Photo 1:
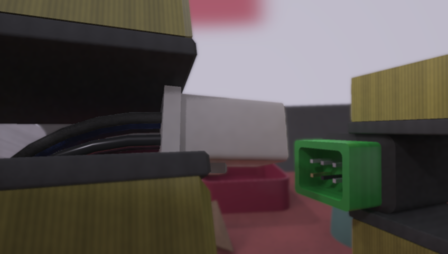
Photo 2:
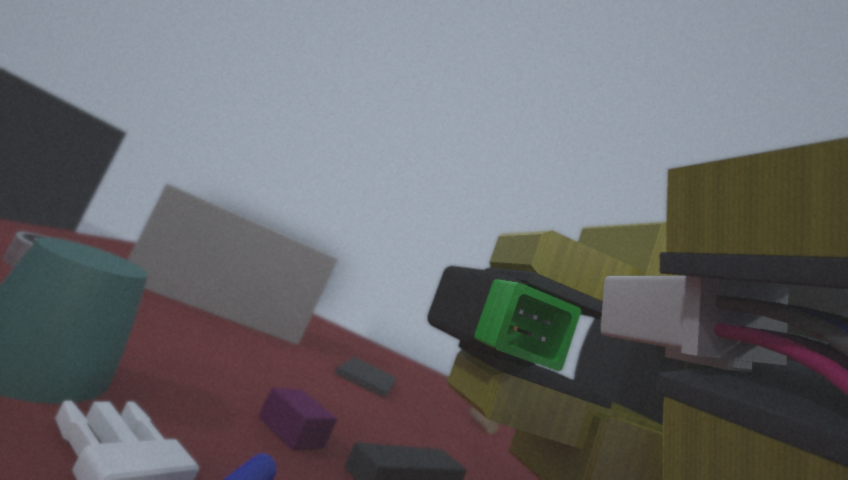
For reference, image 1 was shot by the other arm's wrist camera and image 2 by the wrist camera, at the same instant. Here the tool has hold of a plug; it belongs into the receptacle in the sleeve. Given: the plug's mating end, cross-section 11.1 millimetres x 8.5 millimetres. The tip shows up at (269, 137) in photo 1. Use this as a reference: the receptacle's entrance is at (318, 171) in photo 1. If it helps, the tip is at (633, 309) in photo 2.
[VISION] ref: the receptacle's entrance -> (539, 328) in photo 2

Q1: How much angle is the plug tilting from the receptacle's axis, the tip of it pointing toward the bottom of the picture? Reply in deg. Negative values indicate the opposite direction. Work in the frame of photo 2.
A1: 4
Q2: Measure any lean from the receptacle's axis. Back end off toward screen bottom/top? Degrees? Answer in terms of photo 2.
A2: Toward screen top, 4°
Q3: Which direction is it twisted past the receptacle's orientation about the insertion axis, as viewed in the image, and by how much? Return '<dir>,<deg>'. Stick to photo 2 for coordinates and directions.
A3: counterclockwise,13
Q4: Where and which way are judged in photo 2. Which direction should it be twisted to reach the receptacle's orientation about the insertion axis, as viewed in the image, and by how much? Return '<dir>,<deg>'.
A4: clockwise,13
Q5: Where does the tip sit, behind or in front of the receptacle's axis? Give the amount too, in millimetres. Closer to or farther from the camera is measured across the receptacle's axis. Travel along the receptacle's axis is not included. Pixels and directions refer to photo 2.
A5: Behind, 5 mm
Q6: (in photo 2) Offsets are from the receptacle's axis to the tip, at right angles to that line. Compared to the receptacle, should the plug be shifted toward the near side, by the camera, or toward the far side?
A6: Toward the near side, 5 mm.
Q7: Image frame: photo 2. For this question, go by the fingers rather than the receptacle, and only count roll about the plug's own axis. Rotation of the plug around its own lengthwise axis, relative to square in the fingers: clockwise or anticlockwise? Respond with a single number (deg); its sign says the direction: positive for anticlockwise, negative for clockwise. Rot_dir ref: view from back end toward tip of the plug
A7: -8
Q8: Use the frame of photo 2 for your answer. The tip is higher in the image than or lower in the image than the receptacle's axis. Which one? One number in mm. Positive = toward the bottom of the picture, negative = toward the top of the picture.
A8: -6
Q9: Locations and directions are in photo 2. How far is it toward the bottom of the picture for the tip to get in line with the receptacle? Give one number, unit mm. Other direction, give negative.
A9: 6
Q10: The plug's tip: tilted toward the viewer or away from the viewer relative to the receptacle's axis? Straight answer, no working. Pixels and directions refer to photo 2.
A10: Away
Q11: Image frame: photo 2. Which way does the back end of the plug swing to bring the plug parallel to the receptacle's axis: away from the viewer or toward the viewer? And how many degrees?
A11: Away, 4°
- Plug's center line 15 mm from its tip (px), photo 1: (174, 133)
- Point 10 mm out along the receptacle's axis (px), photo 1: (274, 174)
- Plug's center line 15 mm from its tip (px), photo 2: (728, 317)
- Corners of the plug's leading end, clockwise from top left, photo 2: (603, 275), (666, 285), (662, 342), (598, 334)
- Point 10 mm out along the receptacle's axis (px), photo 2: (578, 340)
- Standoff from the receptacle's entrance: 14 mm
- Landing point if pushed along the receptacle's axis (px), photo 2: (572, 297)
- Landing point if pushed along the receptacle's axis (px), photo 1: (335, 136)
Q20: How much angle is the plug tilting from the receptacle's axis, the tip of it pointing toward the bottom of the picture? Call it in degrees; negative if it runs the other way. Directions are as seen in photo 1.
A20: 4
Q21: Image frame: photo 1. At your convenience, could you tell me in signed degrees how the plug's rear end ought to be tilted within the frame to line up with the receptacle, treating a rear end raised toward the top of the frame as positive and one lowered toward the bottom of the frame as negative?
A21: -4°
